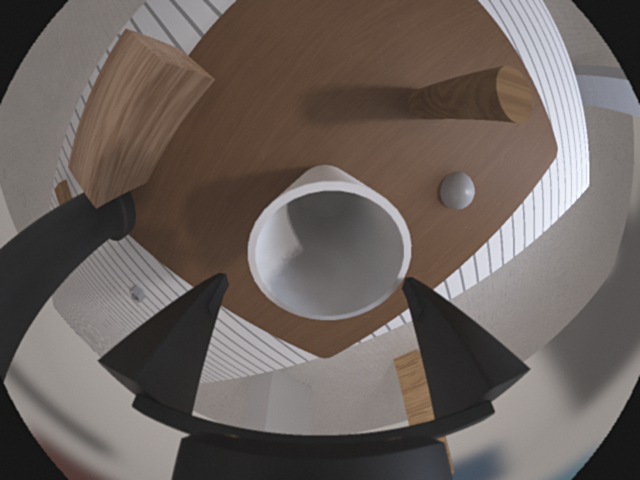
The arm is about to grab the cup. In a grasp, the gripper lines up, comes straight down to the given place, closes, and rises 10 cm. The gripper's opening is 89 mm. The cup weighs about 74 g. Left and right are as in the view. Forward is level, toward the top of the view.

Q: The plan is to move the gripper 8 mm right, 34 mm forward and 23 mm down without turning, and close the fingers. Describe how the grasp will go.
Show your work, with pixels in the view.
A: Open fingertips: (245, 198) and (414, 203)
Their height above the table: 87 mm
Way in: clear.
The fingers overlap it by 26 mm from their tips.
Width at the pads: 65 mm
Once gripped, the pads press on it about 20° from head-on.
Weight: about 74 g
Center of mass: (326, 215), 22 mm horizontally from the middle of where it's gripped
The pads can hold that.
Answer: It's held firmly, and lifts cleanly.
